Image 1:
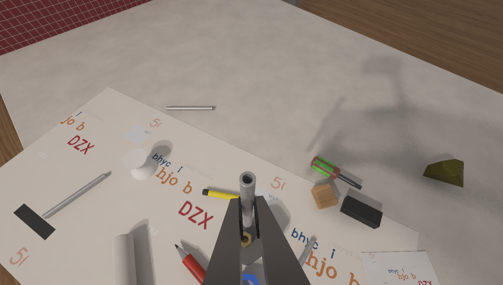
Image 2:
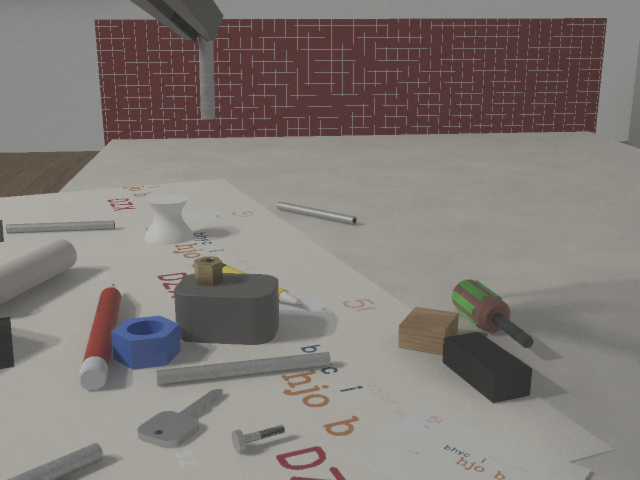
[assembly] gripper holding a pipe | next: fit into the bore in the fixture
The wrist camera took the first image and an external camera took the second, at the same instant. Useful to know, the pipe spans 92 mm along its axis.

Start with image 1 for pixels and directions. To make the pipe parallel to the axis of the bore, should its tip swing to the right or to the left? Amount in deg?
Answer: right, 2°
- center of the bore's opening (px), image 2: (208, 260)

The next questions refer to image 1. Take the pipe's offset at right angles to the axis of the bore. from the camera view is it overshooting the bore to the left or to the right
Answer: to the right
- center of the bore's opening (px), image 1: (244, 239)
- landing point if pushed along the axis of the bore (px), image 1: (249, 238)
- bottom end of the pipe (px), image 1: (247, 222)
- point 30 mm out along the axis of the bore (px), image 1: (243, 234)
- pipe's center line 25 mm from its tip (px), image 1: (247, 214)
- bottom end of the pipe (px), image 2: (208, 118)
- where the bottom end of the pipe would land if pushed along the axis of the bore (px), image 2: (214, 261)
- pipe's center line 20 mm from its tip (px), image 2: (207, 82)
